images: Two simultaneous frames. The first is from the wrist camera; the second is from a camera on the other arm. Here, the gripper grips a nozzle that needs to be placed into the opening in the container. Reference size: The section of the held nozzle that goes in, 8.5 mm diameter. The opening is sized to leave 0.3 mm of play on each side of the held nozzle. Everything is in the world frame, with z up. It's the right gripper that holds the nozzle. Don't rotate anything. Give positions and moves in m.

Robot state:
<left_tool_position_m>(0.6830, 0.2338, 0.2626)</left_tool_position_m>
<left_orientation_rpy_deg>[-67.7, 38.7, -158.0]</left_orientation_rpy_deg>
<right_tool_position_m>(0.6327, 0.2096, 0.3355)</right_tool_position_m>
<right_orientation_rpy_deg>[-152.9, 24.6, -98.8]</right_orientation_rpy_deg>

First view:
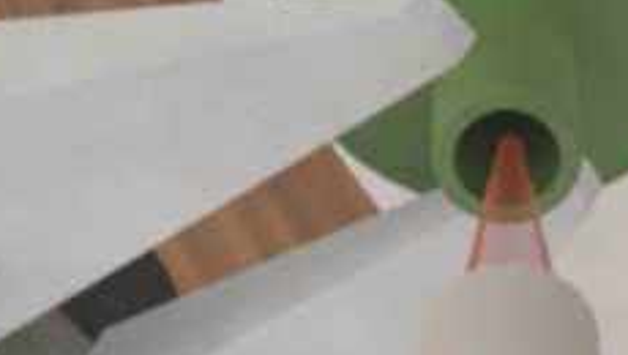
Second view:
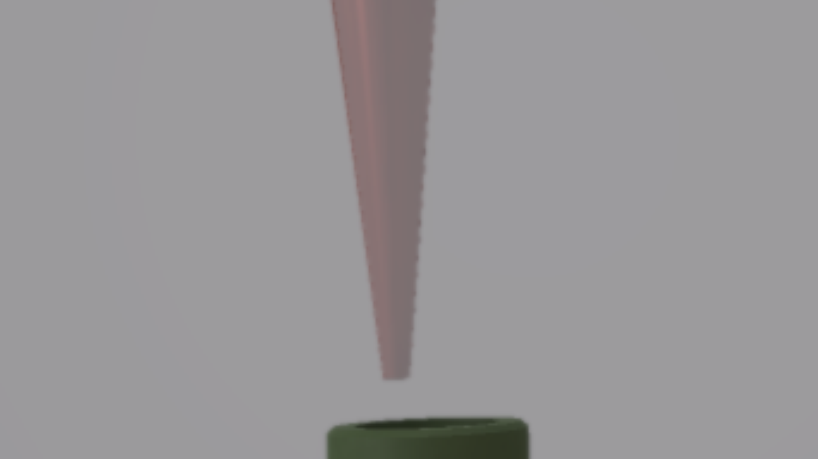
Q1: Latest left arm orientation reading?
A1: [-67.7, 38.7, -158.0]
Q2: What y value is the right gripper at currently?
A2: 0.2096 m
